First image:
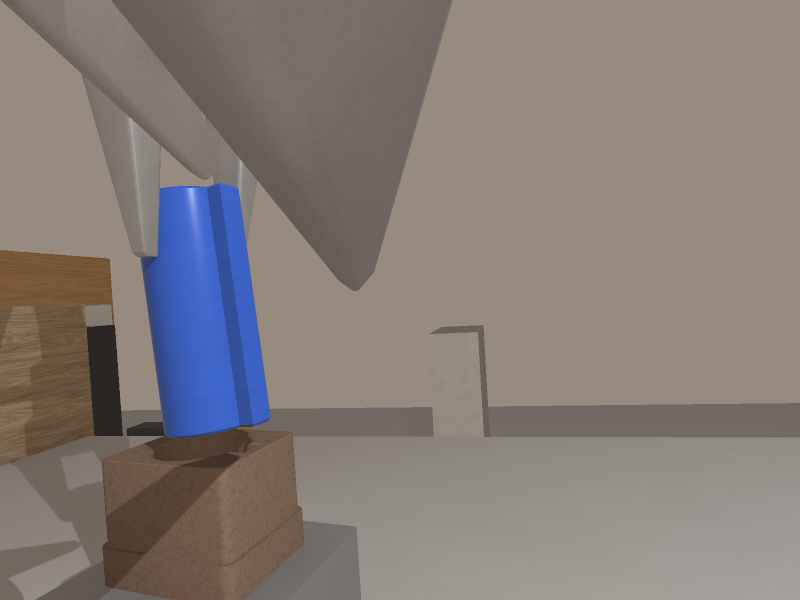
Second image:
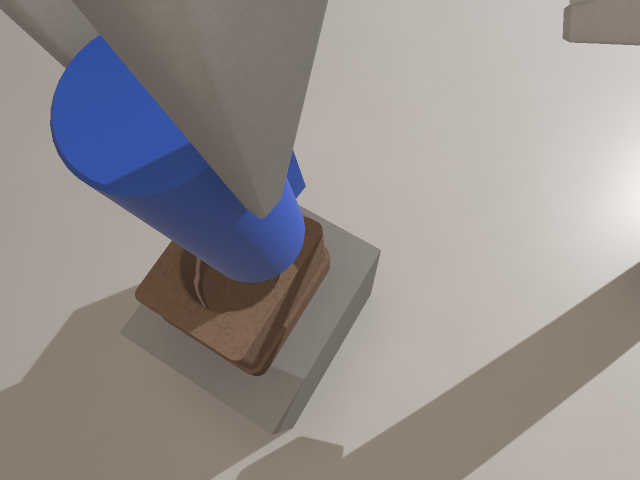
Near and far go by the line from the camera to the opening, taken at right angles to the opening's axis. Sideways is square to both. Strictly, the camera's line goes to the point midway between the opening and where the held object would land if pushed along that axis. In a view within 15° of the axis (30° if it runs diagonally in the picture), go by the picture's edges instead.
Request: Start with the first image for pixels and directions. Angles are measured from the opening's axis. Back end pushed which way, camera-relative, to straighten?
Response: Toward the camera.
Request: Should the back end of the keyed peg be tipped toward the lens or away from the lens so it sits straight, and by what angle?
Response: Toward the lens, 4°
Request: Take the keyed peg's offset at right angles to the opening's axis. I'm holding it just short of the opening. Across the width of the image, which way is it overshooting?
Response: To the right.
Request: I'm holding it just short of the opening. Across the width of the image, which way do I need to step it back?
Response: To the left.
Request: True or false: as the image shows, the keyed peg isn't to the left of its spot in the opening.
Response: True
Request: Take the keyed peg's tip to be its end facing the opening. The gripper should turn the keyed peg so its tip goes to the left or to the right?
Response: So the tip goes to the left.
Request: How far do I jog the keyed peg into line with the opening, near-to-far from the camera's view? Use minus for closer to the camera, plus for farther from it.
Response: +13.1 mm
